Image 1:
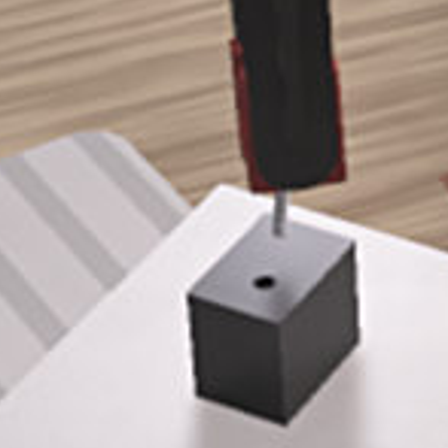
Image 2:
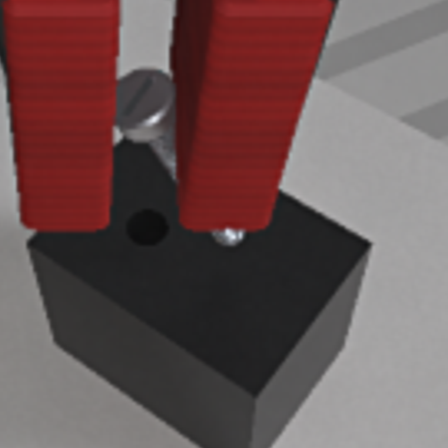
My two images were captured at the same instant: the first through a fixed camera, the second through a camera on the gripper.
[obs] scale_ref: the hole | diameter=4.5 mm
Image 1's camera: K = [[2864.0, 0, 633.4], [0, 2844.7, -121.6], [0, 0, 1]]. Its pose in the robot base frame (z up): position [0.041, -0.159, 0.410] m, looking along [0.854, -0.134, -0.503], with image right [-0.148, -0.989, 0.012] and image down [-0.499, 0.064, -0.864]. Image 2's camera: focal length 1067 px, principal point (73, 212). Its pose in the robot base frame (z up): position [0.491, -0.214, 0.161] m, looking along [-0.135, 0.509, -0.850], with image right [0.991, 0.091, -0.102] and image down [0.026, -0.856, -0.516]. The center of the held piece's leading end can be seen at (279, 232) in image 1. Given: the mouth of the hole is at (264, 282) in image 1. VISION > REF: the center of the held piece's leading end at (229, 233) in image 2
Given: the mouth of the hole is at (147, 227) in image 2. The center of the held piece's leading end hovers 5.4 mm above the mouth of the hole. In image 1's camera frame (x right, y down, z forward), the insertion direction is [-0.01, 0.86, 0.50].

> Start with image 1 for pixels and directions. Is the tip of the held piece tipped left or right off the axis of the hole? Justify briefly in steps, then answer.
Tip at (279, 232)
10 mm back along its center line: (281, 201)
If it were straight, that would be at (277, 190)
The difference has a component of 3.6 px right
At about 5.25 px/mm, that's 3.6 / 5.25 = 0.7 mm
Its back end leans asin(0.7 / 10) = 4° that way, so its tip points left
So: Left
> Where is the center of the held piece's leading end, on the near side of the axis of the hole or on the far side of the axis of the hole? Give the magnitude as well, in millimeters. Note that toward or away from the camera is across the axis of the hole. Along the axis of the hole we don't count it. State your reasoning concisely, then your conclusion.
Image 1: tip at (279, 232), hole at (264, 282)
Image 2: tip at (229, 233), hole at (147, 227)
Let g be the gap along the axis, d the offset away from image 1's camera, and s the offset to the right in image 1
s ≈ 3.5 mm
In image 1 it looks 9.5 mm out along the axis: 0.79 g + 0.62 d = 9.5
In image 2 it looks 8.0 mm across the axis (right is positive): 0.99 d - 0.13 s = 8.0
Solving: g = 5.3 mm, d = 8.5 mm
So: Far side, 8.5 mm
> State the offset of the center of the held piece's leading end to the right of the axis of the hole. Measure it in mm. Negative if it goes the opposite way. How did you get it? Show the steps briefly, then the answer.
Tip at (279, 232), hole at (264, 282)
Gap along the axis ≈ 5.4 mm
Pushed straight in, it lands at (281, 254)
Its miss has a component of 18.3 px right
Scale that way ≈ 5.2 px/mm
Offset = 18.3 / 5.2 = 3.5 mm
So: 3.5
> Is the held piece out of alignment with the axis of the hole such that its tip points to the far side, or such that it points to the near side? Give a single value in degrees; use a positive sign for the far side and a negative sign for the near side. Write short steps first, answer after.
If it were straight, the held piece would be seen about 53° from end-on
It's seen about 36° from end-on
Its back end leans 53 - 36 = 17° to the near side, so its tip points to the far side
So: 17
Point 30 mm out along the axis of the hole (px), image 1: (256, 156)
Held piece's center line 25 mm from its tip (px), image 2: (140, 98)
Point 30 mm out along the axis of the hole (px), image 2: (131, 40)
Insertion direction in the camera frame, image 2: [0.10, 0.52, 0.85]
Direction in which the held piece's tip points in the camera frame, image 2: [0.40, 0.44, 0.80]
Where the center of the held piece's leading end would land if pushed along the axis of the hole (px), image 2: (228, 259)
